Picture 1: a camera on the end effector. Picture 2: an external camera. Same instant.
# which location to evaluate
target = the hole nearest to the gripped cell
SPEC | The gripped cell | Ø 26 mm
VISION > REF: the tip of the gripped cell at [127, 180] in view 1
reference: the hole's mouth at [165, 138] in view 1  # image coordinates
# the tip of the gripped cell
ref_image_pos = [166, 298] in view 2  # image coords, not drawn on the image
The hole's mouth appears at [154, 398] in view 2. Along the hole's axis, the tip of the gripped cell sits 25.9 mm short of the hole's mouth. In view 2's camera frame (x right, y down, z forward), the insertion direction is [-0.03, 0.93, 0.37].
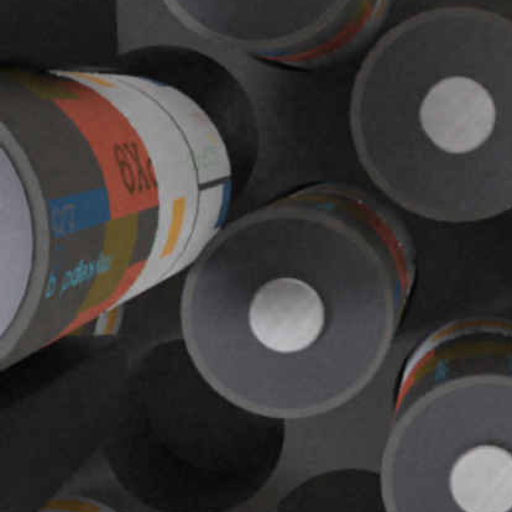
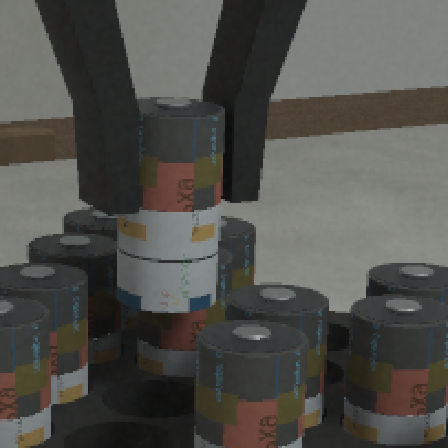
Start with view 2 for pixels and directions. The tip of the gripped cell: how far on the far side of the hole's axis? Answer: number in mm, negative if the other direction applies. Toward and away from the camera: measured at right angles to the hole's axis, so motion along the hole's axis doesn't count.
5.2
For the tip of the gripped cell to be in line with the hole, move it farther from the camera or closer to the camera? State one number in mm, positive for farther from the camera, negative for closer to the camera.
-5.2
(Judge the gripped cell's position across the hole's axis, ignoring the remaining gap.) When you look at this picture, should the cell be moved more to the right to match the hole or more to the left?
left
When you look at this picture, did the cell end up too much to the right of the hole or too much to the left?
right
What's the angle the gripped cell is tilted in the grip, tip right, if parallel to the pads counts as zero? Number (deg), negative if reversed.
-1
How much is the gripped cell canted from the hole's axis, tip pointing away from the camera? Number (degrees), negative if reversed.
0
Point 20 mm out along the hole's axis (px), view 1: [116, 141]
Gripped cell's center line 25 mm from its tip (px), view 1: [33, 201]
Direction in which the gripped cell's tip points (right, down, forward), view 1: [-0.01, -0.07, 1.00]
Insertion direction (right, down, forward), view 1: [-0.02, -0.05, 1.00]
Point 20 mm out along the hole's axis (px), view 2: [155, 326]
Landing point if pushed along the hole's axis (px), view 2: [164, 391]
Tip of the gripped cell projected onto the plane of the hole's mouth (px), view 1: [188, 168]
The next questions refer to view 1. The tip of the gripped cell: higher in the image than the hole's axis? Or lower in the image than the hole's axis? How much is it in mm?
Lower, 5.0 mm
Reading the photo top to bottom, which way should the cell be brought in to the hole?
Toward the top
